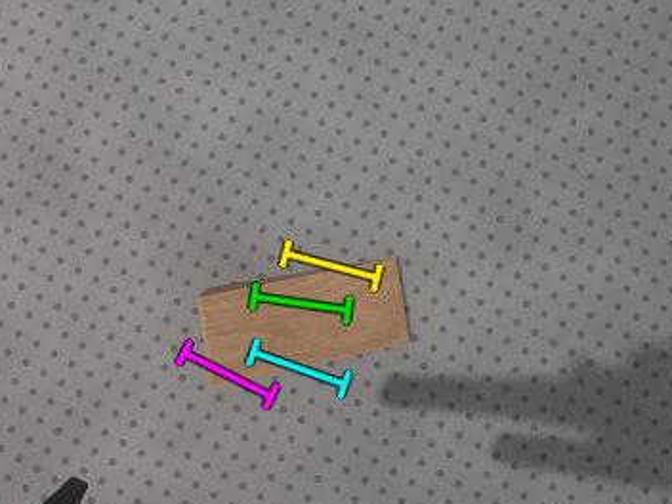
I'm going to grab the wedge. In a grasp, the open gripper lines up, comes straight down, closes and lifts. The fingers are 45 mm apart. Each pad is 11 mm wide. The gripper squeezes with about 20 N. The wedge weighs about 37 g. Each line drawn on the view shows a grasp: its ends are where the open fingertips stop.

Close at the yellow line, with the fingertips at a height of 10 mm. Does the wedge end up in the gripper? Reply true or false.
false
